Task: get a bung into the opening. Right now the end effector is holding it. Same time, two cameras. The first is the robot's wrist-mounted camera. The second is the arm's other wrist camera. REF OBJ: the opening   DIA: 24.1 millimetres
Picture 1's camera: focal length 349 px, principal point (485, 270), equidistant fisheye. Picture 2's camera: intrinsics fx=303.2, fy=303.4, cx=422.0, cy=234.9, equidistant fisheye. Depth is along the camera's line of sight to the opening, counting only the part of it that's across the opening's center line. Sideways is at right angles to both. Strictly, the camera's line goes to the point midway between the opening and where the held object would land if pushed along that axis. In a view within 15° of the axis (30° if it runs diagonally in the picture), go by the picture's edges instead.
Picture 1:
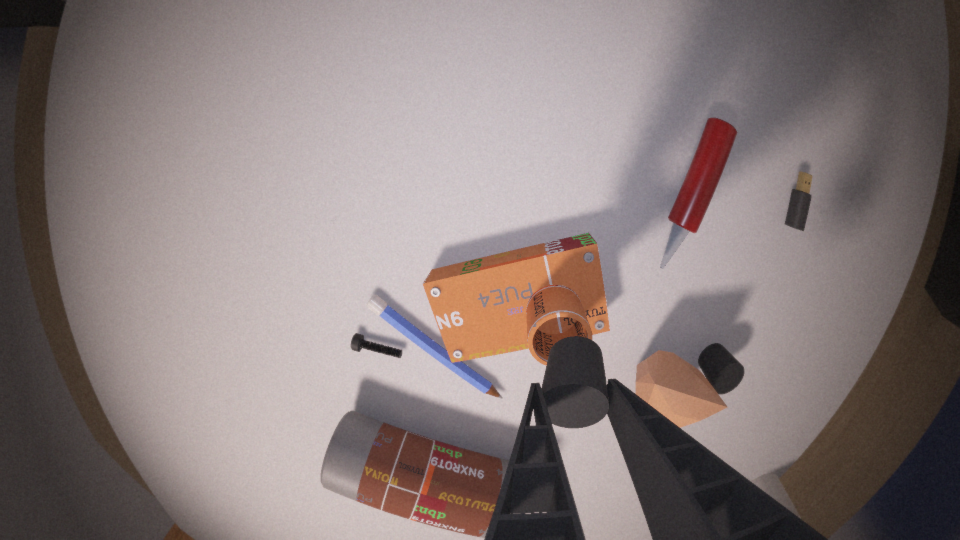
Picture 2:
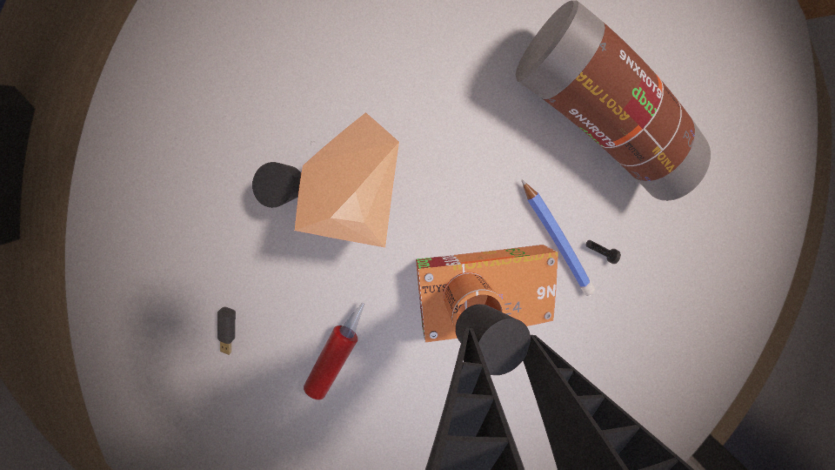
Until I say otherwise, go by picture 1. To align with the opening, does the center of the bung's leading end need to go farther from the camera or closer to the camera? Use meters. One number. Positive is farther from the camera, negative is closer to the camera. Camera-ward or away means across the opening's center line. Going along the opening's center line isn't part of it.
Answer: -0.0016
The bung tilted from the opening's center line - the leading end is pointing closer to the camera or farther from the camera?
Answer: closer
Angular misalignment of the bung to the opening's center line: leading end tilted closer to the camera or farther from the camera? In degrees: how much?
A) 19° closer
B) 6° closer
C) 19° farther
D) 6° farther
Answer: B
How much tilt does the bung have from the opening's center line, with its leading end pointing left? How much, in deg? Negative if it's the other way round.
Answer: -10
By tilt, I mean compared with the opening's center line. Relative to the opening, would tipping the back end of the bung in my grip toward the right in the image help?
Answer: Yes
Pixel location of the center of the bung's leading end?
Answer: (575, 356)
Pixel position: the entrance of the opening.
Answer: (560, 341)
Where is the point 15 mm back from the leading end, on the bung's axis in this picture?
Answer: (574, 384)
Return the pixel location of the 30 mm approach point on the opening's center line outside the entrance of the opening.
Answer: (569, 385)
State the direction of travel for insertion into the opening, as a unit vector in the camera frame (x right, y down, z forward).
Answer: [0.08, -0.35, 0.93]
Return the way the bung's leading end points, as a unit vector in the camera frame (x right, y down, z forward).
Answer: [0.22, -0.48, 0.85]
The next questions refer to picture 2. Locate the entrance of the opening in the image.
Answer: (480, 316)
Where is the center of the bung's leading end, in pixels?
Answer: (476, 326)
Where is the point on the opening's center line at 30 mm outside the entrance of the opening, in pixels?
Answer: (498, 347)
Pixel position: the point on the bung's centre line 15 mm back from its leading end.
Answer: (491, 337)
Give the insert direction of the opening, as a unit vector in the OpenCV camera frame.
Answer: [-0.09, -0.20, 0.98]
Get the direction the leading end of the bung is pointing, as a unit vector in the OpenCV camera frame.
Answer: [-0.26, -0.07, 0.96]
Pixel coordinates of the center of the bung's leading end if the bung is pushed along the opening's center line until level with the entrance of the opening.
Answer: (470, 315)
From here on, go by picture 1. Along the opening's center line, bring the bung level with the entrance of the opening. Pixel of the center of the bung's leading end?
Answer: (571, 341)
